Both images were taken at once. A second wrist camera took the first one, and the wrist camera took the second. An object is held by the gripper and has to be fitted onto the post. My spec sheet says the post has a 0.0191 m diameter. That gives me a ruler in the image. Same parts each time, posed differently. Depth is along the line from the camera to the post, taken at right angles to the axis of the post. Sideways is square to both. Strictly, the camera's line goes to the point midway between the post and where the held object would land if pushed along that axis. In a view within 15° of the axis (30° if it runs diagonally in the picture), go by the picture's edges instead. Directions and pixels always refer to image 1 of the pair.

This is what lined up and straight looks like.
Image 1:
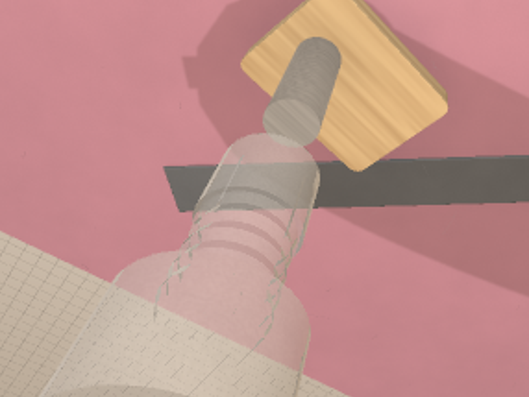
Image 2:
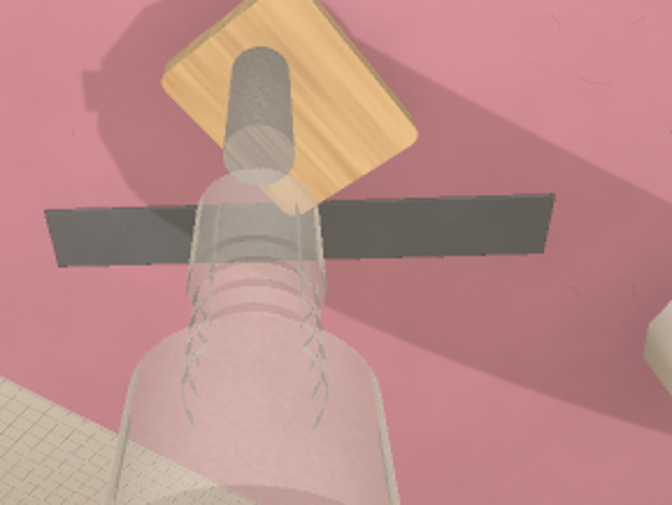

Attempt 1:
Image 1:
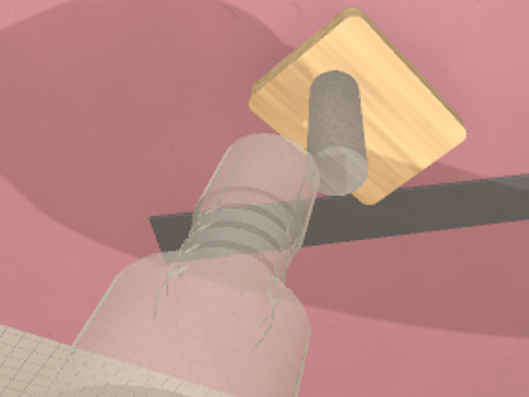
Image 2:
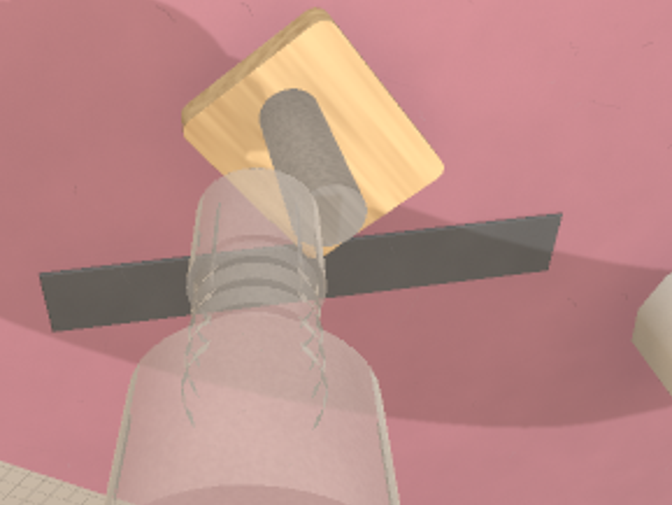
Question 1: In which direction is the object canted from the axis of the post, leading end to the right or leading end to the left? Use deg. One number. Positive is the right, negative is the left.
9
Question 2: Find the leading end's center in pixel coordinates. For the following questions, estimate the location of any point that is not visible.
(271, 173)
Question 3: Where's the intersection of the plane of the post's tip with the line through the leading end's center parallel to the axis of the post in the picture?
(272, 161)

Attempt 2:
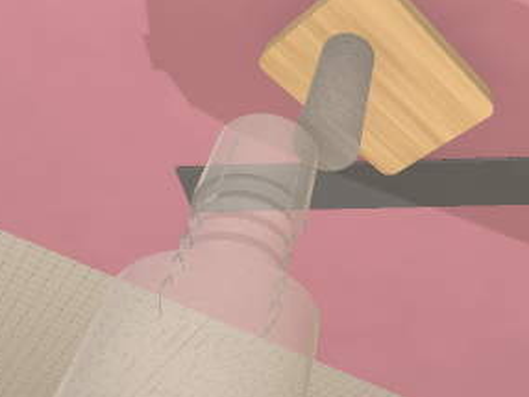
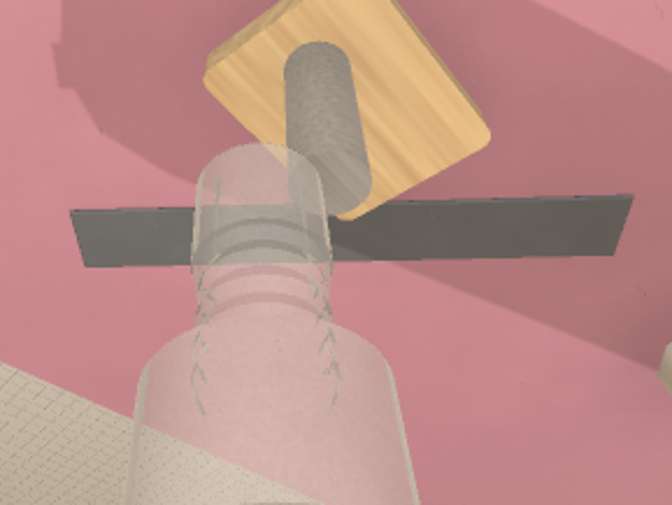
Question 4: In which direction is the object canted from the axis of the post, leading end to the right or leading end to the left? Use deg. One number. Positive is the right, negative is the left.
-2
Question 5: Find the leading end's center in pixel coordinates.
(268, 152)
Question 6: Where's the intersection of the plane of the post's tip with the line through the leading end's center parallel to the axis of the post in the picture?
(270, 147)

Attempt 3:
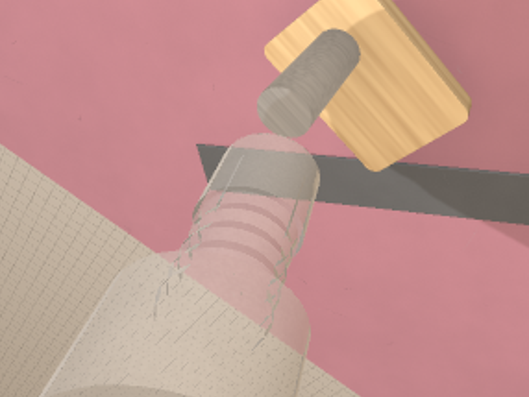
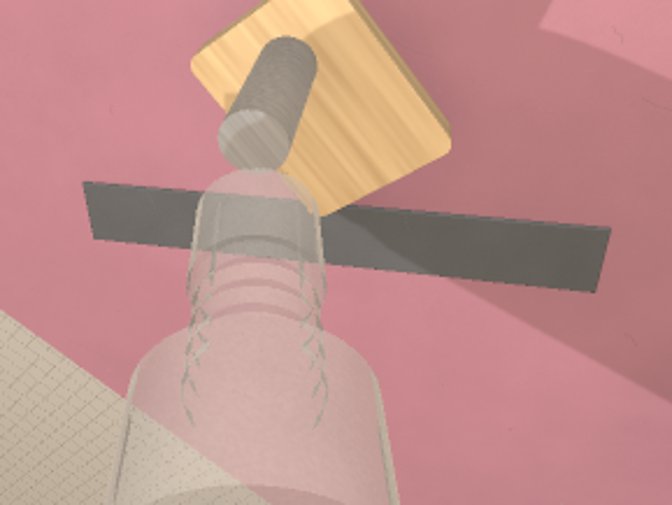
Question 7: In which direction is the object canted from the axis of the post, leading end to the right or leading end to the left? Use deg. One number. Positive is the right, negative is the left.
-10
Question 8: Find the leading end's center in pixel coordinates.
(271, 173)
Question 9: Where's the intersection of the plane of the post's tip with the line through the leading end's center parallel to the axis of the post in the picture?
(304, 130)

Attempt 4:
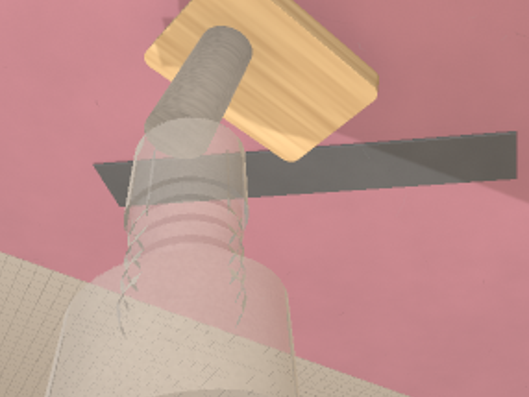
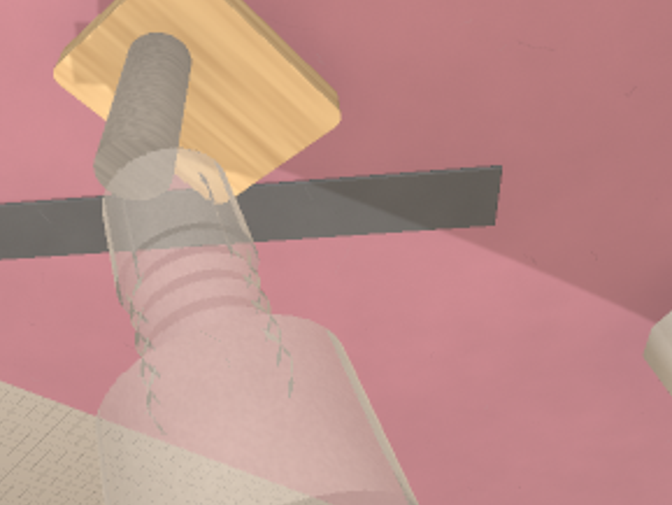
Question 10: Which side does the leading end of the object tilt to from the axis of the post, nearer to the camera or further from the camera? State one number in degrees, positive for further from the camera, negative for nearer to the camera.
10
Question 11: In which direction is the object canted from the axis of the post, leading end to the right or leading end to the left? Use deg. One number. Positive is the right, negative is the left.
-14
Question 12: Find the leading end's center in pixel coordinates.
(191, 157)
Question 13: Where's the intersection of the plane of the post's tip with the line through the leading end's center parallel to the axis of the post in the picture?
(206, 128)

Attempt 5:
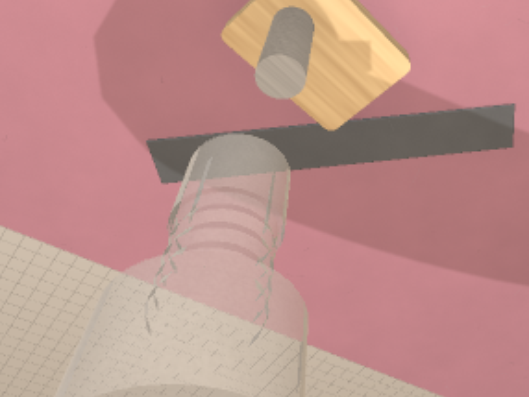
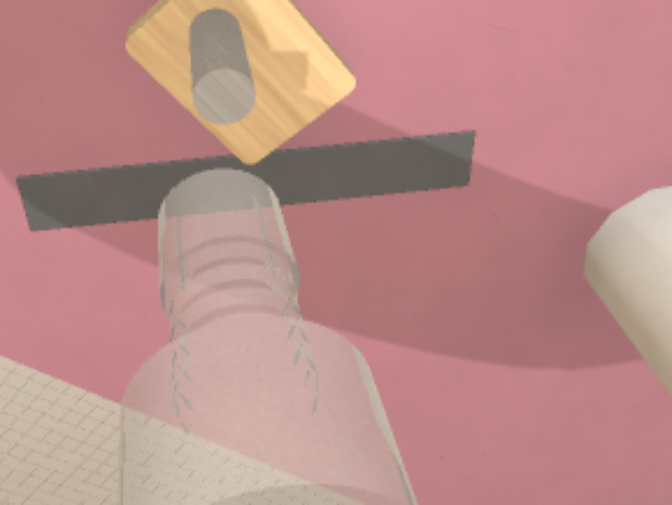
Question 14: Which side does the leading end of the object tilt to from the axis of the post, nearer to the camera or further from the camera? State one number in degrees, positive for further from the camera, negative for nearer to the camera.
1
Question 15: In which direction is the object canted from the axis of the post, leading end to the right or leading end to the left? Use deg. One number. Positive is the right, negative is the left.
-2
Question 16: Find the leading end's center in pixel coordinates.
(240, 173)
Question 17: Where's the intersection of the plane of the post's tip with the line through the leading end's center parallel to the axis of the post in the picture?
(267, 80)
